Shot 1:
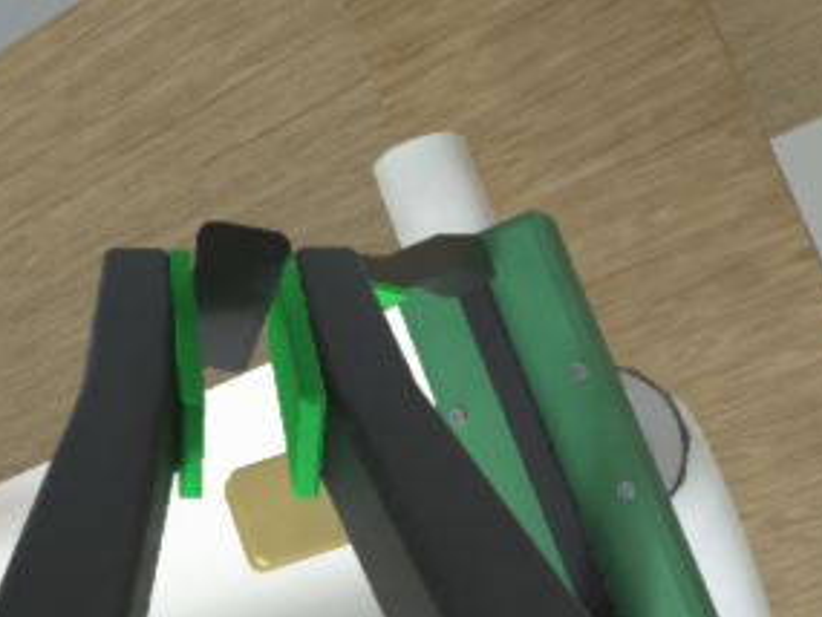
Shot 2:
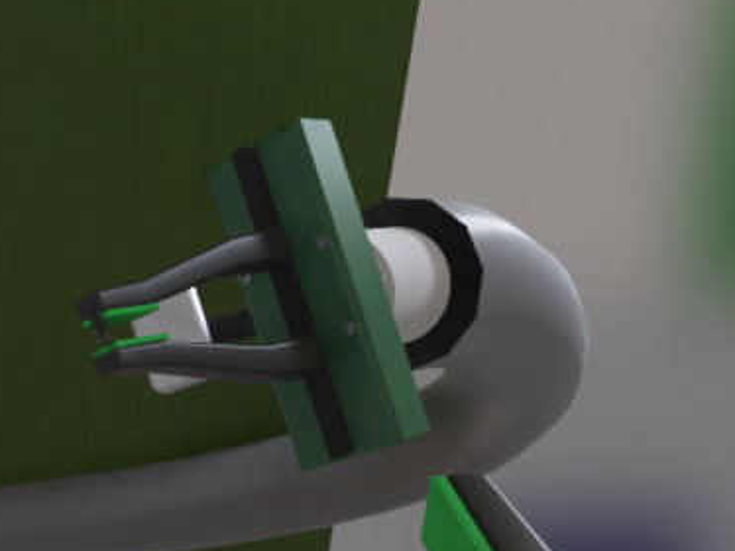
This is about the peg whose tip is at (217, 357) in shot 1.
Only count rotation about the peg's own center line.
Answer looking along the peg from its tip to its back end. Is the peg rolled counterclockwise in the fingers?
Yes
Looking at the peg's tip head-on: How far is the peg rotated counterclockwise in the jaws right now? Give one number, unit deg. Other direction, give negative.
11
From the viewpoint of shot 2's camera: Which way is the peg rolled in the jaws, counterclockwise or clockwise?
Counterclockwise
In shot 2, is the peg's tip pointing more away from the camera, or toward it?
Toward
